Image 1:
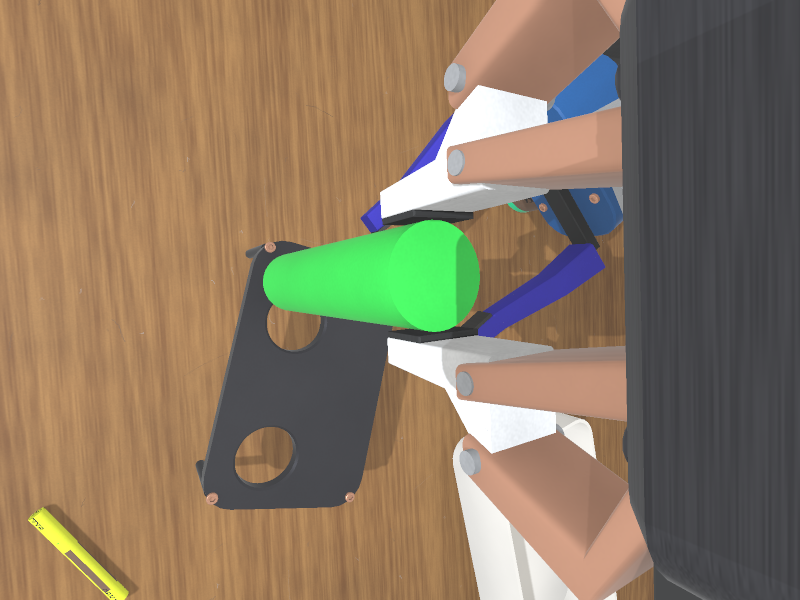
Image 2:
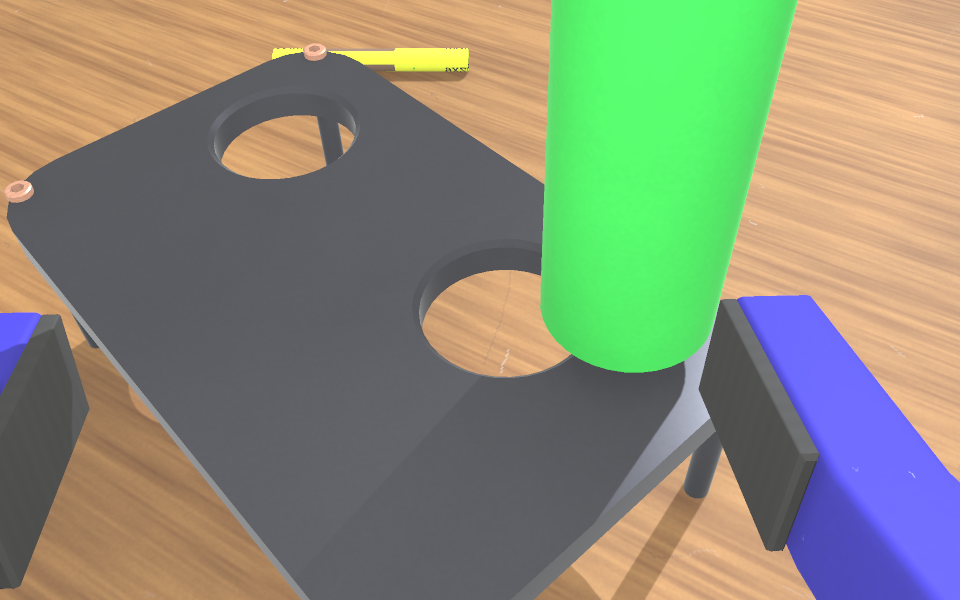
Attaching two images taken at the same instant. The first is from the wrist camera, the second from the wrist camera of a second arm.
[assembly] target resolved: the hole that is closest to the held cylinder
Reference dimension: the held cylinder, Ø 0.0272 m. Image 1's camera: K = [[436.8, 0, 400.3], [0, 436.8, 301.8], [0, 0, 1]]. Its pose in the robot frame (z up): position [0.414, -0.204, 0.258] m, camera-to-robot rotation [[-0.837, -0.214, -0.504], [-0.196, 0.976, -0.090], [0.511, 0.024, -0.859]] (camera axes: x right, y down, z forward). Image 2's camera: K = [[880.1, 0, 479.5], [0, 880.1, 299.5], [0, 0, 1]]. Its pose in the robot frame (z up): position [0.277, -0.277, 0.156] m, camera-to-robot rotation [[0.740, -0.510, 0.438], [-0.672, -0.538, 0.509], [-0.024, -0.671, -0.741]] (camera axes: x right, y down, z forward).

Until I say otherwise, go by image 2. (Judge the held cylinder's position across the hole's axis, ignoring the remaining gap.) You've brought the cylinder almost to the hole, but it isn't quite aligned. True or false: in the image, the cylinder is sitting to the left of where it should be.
False

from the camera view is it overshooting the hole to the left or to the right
to the right

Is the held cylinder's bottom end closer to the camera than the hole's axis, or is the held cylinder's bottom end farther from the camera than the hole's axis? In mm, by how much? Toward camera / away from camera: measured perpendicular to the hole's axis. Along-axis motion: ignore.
closer, 5.0 mm

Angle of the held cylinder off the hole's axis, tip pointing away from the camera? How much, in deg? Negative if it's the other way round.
0
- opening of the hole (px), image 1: [297, 322]
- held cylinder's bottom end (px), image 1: [292, 282]
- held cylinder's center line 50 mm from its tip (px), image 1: [331, 280]
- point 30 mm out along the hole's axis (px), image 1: [318, 326]
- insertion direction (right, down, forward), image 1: [-0.51, -0.02, 0.86]
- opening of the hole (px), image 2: [505, 303]
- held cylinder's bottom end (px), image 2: [626, 304]
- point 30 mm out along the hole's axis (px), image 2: [504, 164]
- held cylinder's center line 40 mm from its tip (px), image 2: [657, 87]
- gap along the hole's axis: 7.5 mm
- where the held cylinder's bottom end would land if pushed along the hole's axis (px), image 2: [621, 334]
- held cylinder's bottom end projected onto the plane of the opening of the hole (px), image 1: [287, 282]
